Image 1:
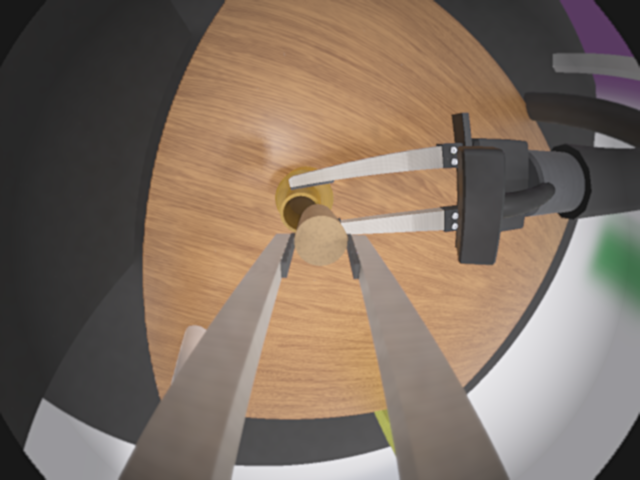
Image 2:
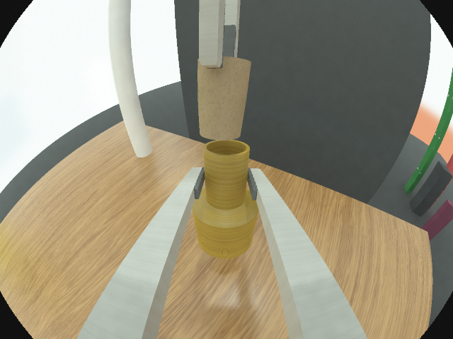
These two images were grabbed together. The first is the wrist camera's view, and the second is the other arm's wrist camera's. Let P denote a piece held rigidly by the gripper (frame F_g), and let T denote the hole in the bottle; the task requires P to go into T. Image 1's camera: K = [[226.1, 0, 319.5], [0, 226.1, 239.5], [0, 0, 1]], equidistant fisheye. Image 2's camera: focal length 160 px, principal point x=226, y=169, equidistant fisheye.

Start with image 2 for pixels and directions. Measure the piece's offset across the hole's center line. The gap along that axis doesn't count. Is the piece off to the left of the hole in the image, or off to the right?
It's off to the left.
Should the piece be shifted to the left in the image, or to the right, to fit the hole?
It should be shifted to the right.
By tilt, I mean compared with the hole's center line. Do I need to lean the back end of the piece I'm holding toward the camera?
No.
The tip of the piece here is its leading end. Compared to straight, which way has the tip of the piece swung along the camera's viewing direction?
Away from the camera
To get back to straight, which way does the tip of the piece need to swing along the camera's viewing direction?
Toward the camera
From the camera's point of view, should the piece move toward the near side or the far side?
Toward the far side.
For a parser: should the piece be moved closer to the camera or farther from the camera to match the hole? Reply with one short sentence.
It should be moved farther from the camera.
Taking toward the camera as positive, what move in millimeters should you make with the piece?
-10.0 mm
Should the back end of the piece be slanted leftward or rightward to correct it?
It should be slanted leftward.
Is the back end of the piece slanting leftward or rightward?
It slants rightward.
